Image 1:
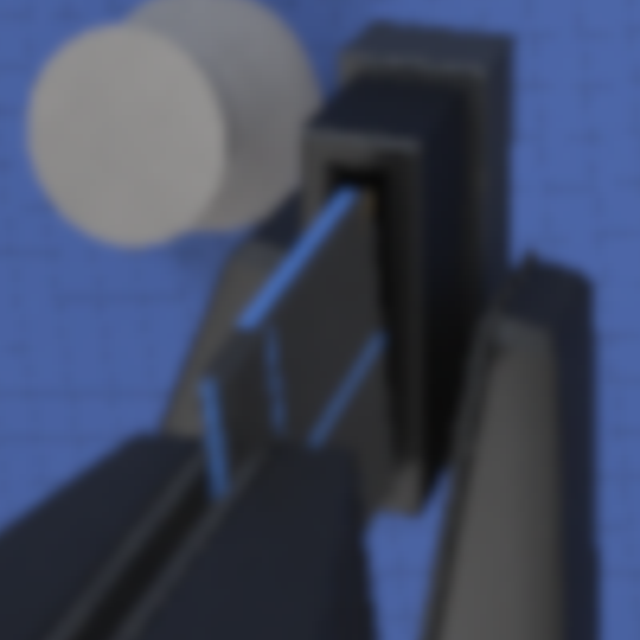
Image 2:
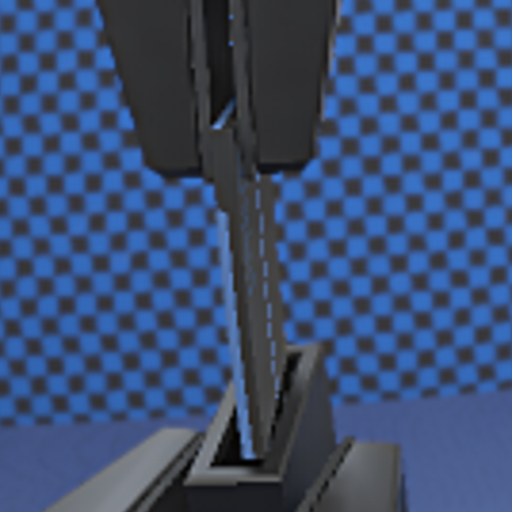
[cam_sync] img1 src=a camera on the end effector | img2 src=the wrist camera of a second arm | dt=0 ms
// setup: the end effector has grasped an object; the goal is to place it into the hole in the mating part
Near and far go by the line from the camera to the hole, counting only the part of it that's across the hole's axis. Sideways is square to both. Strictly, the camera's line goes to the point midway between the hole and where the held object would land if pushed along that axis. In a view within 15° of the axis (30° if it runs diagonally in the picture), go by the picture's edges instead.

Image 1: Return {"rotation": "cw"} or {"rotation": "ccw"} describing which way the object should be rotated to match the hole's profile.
{"rotation": "cw"}

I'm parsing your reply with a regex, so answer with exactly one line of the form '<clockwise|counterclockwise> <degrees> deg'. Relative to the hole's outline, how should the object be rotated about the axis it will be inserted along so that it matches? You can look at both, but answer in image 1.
clockwise 3.9 deg

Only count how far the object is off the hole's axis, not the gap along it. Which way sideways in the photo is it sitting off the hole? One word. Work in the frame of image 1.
right
